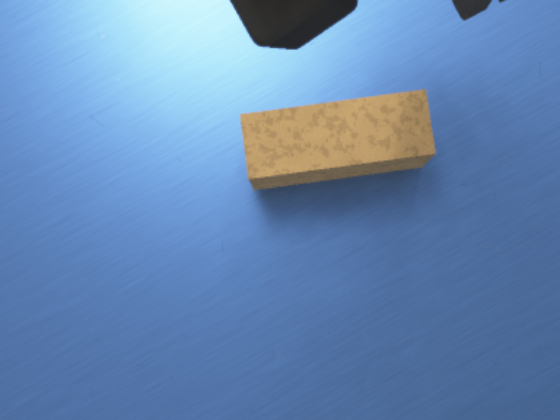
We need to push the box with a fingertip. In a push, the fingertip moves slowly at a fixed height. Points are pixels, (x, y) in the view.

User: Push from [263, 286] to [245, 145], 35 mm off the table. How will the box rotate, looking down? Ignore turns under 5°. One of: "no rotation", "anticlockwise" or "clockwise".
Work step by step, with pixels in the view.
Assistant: In the view, it goes mostly up.
The center of mass is at [335, 142]. Projected to the push's height, it's at [336, 137].
The push's line passes left of the center of mass.
Pushing up, left of the center of mass, turns it clockwise.
Answer: clockwise
